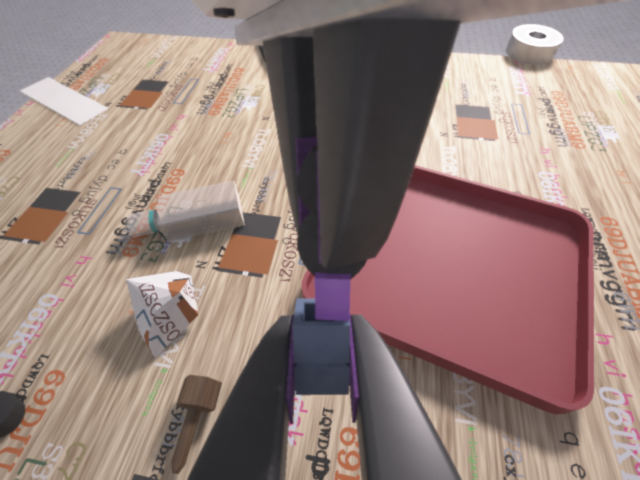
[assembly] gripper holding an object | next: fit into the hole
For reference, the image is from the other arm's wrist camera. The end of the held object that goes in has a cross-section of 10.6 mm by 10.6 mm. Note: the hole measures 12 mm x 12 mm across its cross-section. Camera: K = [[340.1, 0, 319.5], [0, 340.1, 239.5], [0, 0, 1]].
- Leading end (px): [333, 309]
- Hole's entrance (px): [321, 311]
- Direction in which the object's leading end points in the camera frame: [0.02, 0.89, 0.46]
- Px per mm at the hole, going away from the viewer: 1.5
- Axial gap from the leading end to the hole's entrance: 1.1 mm
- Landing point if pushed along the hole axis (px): [333, 312]
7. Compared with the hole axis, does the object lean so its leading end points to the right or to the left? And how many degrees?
0 degrees
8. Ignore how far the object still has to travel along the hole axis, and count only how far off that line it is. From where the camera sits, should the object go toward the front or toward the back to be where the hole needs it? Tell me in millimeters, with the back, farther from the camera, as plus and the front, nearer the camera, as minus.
+1.1 mm
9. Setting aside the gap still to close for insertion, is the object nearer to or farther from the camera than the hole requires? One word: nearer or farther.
nearer
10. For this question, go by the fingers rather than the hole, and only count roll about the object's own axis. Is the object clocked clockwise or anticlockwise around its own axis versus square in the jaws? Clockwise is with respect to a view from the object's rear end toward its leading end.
Clockwise
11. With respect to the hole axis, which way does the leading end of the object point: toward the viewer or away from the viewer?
Away
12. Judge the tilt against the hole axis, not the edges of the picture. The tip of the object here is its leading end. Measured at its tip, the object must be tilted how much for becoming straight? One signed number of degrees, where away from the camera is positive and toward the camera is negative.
-10°
